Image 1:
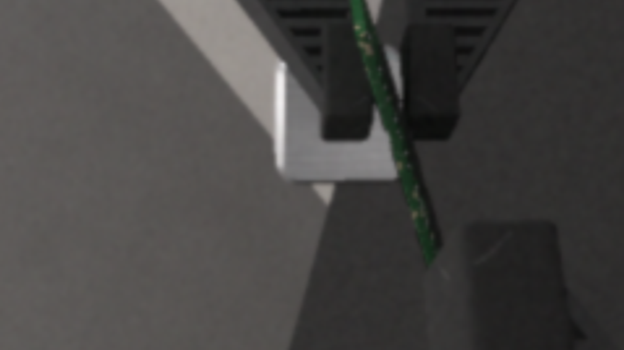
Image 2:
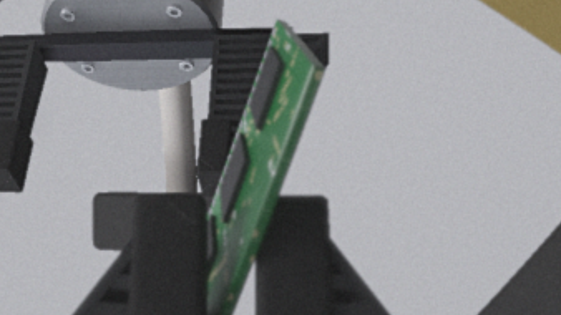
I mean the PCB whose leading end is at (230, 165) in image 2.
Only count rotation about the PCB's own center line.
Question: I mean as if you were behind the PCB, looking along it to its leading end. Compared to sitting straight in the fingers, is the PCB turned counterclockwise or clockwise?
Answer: Clockwise
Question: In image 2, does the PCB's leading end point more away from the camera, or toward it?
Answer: Away
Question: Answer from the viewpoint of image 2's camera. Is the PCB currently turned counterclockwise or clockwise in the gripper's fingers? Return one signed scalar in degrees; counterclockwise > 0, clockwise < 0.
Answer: -19
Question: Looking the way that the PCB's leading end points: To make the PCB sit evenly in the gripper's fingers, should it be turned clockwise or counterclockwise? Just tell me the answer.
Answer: Counterclockwise
